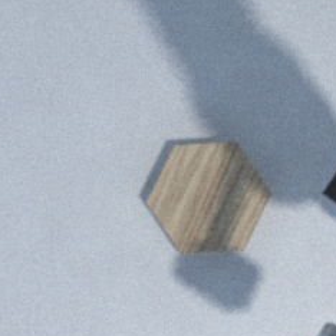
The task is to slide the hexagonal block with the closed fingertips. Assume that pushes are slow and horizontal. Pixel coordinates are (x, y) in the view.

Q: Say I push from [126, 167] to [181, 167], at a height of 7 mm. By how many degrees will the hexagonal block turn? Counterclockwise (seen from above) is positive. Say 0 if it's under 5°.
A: -15
